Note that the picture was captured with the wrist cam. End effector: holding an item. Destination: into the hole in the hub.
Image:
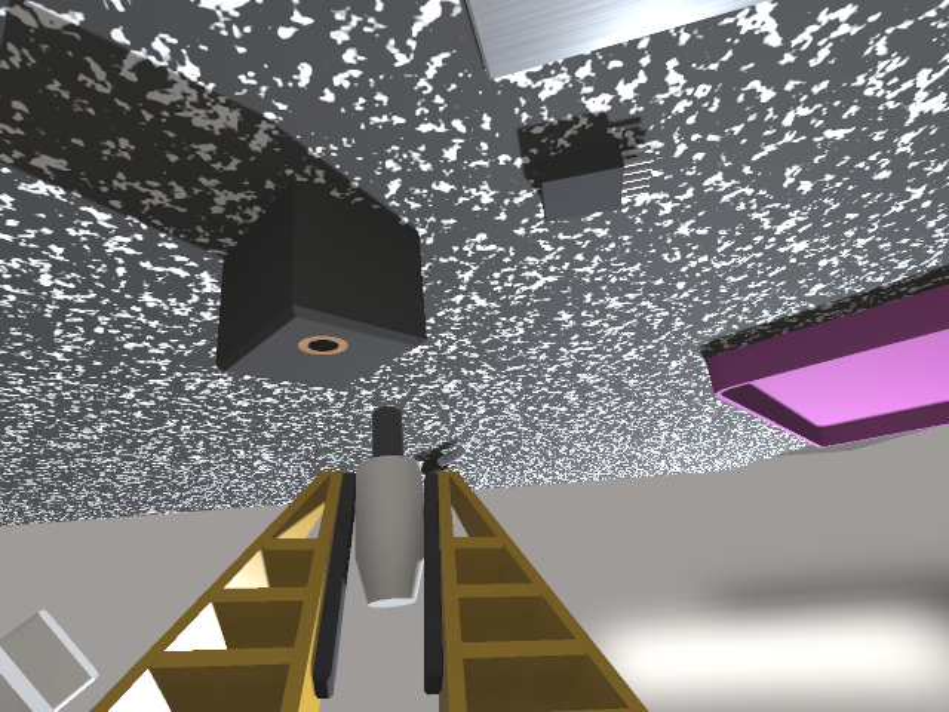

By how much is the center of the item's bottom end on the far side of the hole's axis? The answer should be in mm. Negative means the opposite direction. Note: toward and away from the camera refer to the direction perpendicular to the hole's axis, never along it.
-9.9

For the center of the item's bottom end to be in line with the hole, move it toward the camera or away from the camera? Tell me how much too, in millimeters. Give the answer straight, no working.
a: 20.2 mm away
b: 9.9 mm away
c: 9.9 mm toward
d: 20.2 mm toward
b

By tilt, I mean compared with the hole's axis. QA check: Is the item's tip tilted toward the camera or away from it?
The tip is tilted 11° away from the camera.
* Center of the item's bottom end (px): (387, 410)
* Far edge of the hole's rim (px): (324, 351)
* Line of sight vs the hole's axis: 67 degrees
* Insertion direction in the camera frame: [-0.10, -0.93, 0.36]
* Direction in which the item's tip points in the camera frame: [-0.10, -0.84, 0.53]
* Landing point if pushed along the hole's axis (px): (383, 324)
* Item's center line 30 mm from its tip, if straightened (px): (394, 588)
